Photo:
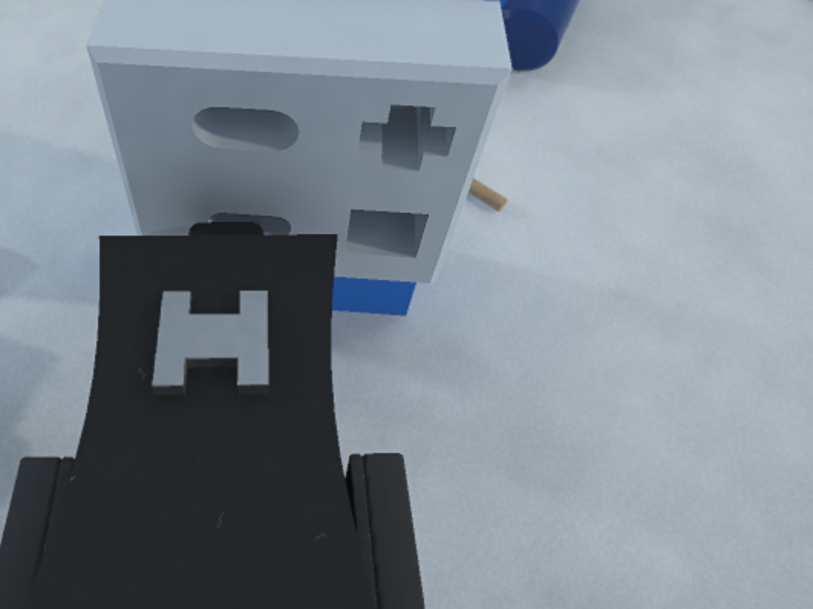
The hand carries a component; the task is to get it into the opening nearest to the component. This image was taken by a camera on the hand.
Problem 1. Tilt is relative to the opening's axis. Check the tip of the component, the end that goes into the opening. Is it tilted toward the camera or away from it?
Away from it
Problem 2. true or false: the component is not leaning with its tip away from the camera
false
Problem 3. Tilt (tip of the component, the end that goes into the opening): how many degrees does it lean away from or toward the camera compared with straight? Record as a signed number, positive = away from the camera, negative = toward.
6°
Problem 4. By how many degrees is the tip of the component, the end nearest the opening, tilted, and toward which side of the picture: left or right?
5° to the left
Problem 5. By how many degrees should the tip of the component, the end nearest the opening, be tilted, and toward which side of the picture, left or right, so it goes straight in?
5° to the right
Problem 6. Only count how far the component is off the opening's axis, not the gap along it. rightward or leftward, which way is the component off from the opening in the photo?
leftward
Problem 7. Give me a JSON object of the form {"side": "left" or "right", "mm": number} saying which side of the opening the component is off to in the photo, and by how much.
{"side": "left", "mm": 4.0}
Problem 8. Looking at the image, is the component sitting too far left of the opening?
Yes
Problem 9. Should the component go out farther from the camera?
No
